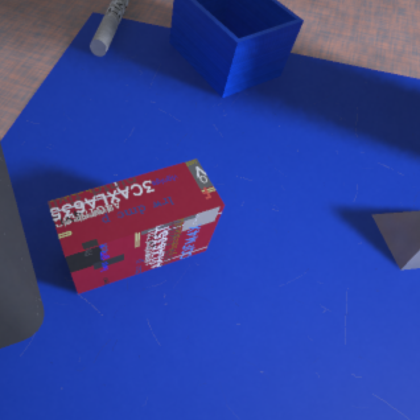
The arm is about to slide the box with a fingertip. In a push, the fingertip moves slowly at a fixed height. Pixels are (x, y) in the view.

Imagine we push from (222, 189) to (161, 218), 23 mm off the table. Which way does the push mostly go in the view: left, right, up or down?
left

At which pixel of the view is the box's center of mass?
(135, 228)

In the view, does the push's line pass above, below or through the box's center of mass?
Through it

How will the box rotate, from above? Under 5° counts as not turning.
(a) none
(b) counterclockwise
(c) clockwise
a
